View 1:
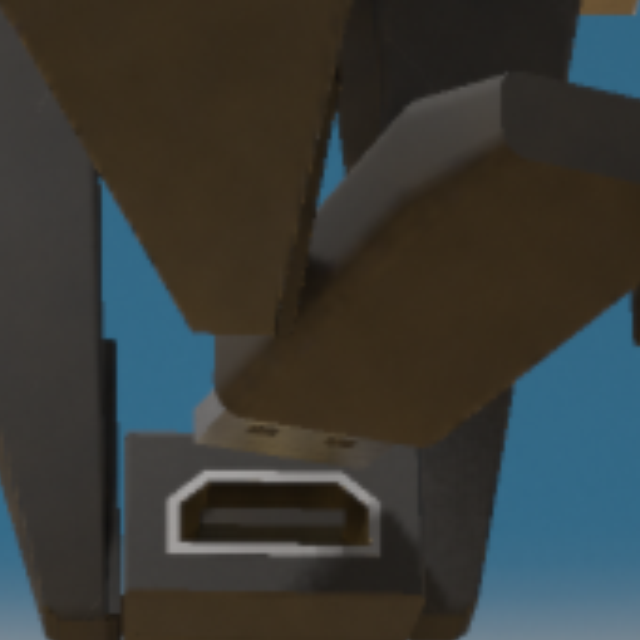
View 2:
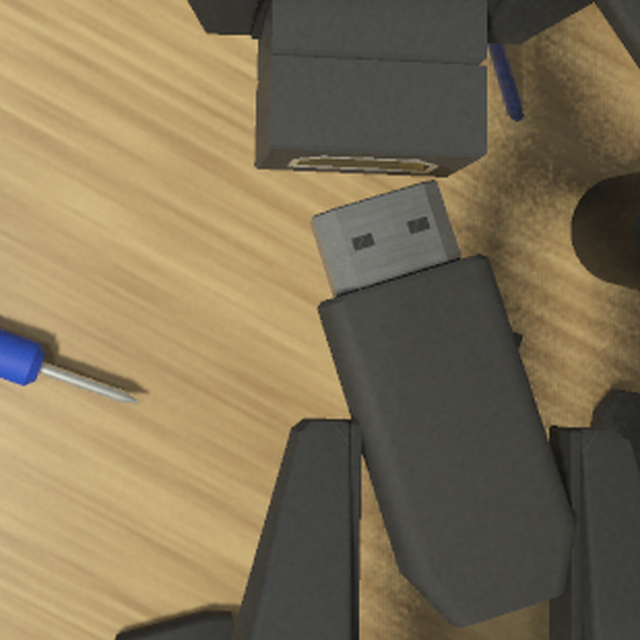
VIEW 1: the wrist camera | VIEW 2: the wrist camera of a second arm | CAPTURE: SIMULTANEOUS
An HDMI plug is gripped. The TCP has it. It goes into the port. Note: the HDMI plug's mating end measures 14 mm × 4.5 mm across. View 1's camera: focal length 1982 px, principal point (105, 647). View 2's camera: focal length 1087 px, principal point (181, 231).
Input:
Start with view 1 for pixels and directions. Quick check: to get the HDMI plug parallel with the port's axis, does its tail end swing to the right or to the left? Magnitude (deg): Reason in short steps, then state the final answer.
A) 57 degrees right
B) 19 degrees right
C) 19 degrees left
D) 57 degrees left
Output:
Tip at (278, 430)
30 mm back along its center line: (471, 249)
If it were straight, that would be at (317, 229)
The difference has a component of 155.4 px to the right
At about 16.18 px/mm, that's 155.4 / 16.18 = 9.6 mm
Its tail end leans asin(9.6 / 30) = 19° that way, so its tip points to the left
Answer: C
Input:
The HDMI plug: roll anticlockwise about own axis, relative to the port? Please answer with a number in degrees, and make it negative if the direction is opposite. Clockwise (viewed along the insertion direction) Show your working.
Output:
Across its tip, its midline runs from (192, 416) to (361, 443)
Matched to the port, that would run from (192, 416) to (361, 443)
So it's rolled about 0°
Answer: 0
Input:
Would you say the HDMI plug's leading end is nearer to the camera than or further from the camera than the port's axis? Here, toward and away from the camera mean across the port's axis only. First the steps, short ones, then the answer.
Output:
View 1: tip at (278, 430), port at (273, 512)
View 2: tip at (373, 197), port at (364, 163)
Let g be the gap along the axis, d the offset away from view 1's camera, and s the offset to the right in view 1
s ≈ -0.9 mm
In view 1 it looks 6.2 mm out along the axis: 0.38 g + 0.92 d + 0.01 s = 6.2
In view 2 it looks 3.6 mm out along the axis: 0.98 g - 0.16 d + 0.07 s = 3.6
Solving: g = 4.5 mm, d = 4.9 mm
Answer: Further
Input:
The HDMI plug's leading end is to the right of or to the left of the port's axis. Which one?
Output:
Left
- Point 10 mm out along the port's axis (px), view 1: (284, 461)
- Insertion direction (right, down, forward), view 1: [0.00, 0.31, 0.95]
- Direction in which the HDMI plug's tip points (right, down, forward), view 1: [-0.32, 0.28, 0.90]
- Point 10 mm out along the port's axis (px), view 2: (362, 252)
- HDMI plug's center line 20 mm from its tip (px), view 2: (431, 377)
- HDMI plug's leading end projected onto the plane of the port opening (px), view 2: (374, 155)
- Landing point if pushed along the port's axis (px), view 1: (273, 454)
